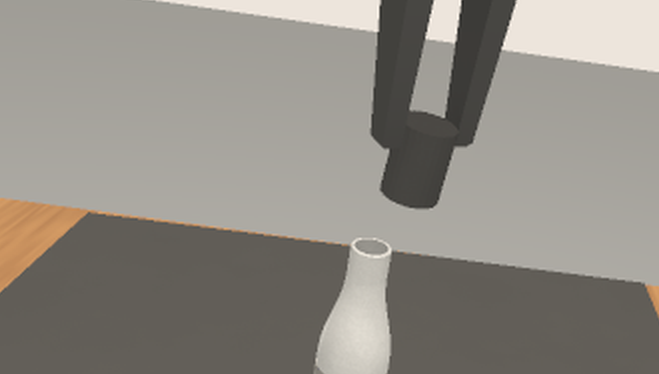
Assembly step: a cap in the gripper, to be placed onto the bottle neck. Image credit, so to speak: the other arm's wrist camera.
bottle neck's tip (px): (371, 246)
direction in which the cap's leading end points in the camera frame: [-0.28, 0.84, 0.47]
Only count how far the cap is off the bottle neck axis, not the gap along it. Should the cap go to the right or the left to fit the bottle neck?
It should go to the left.
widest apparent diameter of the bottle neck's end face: 41 px
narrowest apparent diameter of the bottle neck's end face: 19 px
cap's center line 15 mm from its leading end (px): (423, 143)
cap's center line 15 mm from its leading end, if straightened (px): (418, 142)
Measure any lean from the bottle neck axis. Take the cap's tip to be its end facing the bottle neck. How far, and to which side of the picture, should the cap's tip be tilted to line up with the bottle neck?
5° to the right
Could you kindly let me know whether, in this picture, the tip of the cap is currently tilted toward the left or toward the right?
The tip is tilted toward the left.
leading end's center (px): (409, 194)
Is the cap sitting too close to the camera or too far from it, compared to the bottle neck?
Too close
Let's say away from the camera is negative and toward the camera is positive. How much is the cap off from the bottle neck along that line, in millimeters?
+4.0 mm
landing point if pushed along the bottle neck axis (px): (397, 258)
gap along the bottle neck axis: 0.0193 m
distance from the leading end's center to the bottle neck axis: 0.0085 m
